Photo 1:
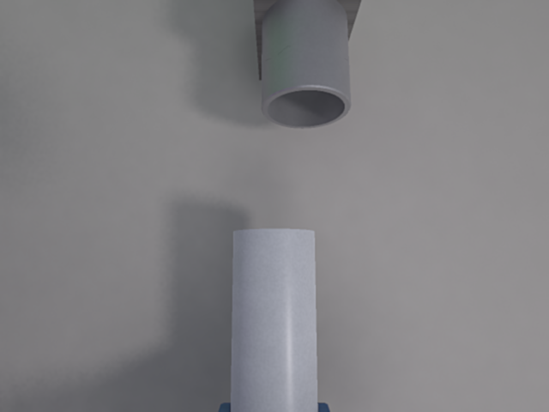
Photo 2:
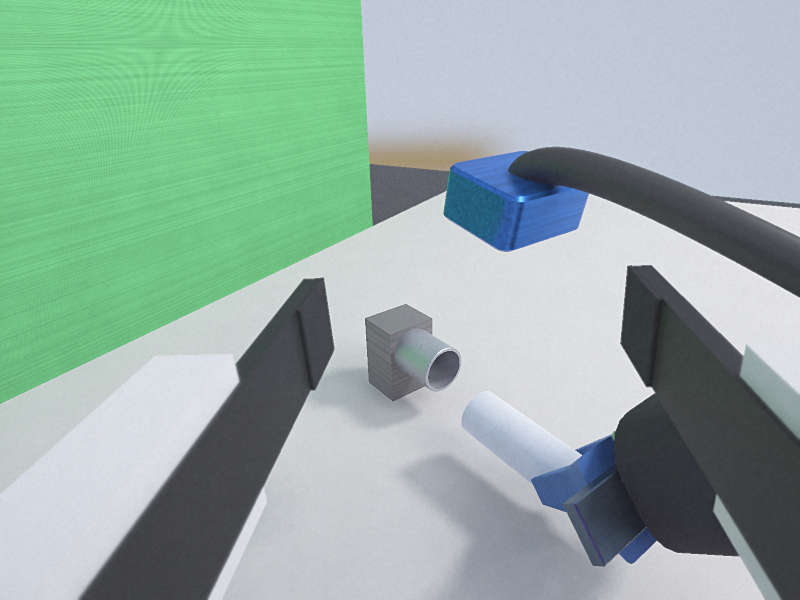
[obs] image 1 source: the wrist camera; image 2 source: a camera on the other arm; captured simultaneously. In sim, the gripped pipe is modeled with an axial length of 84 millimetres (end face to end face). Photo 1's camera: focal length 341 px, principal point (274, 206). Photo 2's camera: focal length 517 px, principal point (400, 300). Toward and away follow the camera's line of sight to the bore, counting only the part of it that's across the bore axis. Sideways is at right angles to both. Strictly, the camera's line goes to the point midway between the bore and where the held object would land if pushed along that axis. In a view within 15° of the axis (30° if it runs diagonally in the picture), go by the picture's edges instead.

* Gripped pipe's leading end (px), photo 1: (274, 231)
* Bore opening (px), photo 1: (305, 110)
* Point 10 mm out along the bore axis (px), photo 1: (306, 139)
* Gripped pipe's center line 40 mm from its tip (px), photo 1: (274, 368)
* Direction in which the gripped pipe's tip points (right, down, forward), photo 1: [0.00, -0.99, 0.14]
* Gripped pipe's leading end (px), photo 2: (478, 411)
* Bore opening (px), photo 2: (444, 370)
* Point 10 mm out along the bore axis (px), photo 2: (455, 377)
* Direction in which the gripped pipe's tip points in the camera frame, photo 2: [-0.60, -0.38, 0.71]
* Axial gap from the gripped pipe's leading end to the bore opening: 39.8 mm
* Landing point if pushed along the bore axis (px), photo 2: (431, 378)
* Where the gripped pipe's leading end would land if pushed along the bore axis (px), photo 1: (274, 113)
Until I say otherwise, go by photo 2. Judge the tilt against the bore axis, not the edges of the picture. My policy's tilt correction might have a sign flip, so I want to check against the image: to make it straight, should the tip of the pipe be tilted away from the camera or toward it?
The tip should be tilted away from the camera.
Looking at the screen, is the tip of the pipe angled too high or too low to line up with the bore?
Too high
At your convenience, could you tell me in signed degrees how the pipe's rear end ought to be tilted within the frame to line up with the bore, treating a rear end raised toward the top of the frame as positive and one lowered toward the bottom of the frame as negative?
+2°
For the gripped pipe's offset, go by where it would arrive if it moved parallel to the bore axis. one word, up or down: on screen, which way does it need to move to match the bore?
up
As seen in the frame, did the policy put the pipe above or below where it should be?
Below
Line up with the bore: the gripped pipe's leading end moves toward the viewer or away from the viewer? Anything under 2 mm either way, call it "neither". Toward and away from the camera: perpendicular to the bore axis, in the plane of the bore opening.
Away
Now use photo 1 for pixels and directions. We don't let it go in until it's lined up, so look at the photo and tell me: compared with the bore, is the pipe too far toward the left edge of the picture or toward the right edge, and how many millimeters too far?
Toward the left edge, 10.4 mm
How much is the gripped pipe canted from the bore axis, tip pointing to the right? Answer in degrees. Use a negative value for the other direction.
0
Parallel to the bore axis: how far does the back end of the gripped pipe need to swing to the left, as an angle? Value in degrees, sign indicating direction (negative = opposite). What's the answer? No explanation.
0
